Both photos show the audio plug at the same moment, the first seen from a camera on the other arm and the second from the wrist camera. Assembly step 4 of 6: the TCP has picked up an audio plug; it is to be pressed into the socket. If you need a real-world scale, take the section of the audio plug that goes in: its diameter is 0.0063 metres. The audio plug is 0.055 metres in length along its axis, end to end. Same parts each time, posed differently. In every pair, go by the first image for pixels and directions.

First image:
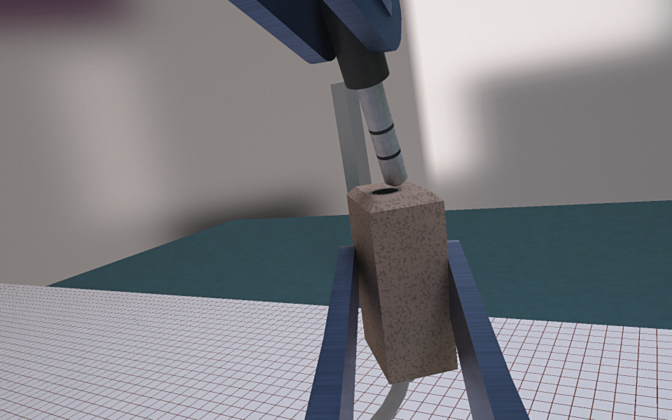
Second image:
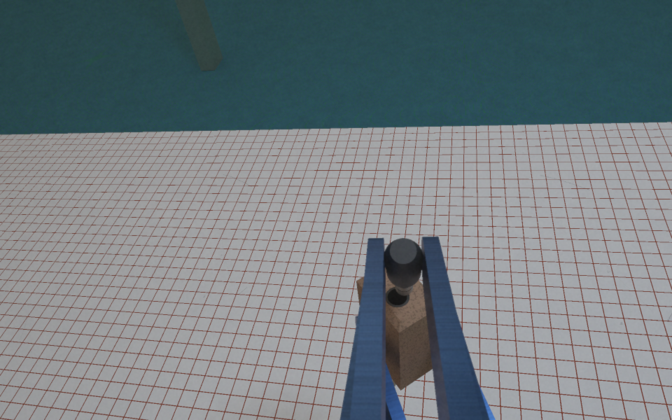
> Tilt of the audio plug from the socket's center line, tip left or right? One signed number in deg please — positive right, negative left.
+9
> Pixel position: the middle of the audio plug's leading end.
(396, 181)
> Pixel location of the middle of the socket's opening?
(385, 191)

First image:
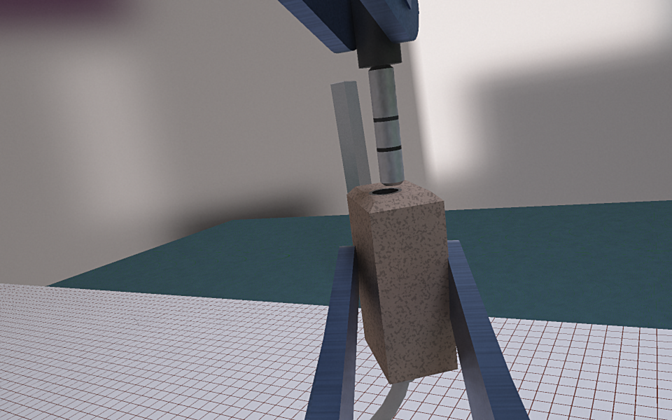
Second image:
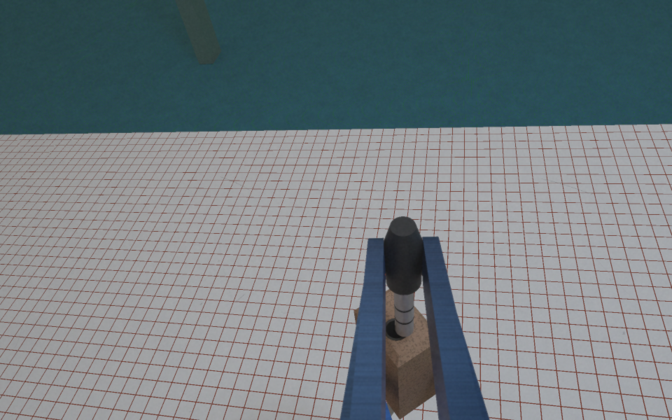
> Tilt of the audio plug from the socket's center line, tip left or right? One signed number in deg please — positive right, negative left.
0
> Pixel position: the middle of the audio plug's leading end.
(392, 184)
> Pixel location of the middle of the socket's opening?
(385, 191)
